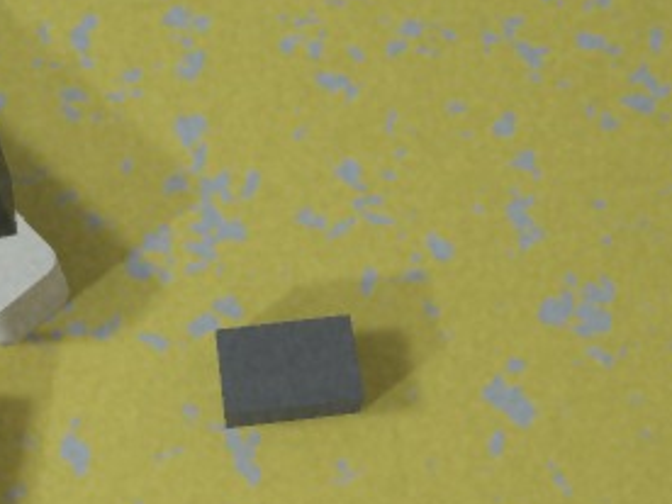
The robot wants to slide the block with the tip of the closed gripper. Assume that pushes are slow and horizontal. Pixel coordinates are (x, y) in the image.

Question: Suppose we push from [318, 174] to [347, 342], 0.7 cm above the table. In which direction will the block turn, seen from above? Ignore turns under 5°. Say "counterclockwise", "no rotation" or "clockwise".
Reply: clockwise
